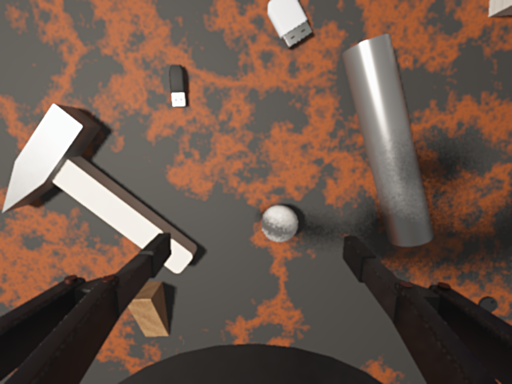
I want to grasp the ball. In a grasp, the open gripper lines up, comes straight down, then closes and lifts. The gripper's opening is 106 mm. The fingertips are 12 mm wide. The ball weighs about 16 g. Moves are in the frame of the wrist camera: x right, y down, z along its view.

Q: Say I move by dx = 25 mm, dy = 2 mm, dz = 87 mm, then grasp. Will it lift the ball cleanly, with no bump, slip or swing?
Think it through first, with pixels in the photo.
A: Open fingertips: [226, 228] and [340, 230]
Their height above the table: 42 mm
Way in: clear.
Between the pads: nothing. They close 5 mm short of it.
Answer: No

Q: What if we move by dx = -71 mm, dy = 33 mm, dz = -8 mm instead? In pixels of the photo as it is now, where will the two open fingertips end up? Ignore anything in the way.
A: [48, 301] and [227, 305]

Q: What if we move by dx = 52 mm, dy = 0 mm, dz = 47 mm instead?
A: [255, 232] and [390, 235]
